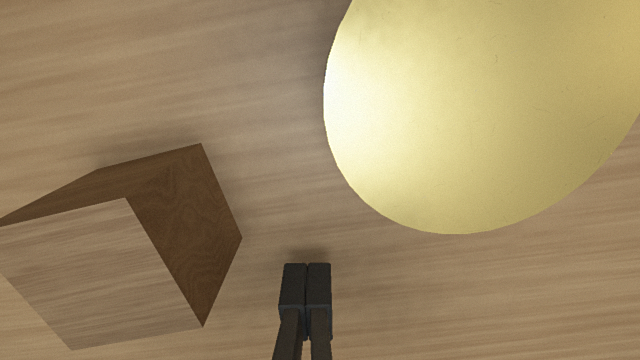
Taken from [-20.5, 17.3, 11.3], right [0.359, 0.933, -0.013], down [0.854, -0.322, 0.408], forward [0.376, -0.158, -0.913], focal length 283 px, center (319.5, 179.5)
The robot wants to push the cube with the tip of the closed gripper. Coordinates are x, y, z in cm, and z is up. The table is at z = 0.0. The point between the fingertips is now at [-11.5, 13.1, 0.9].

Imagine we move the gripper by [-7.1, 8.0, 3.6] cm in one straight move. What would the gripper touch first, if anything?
The can
